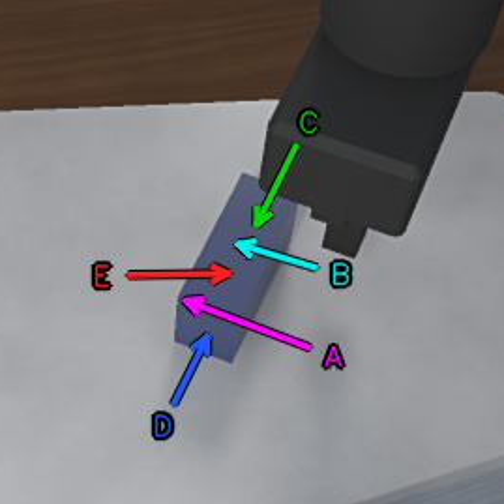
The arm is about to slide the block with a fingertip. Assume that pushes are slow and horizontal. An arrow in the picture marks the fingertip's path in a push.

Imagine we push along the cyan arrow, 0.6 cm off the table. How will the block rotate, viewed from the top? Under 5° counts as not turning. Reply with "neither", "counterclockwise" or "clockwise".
counterclockwise
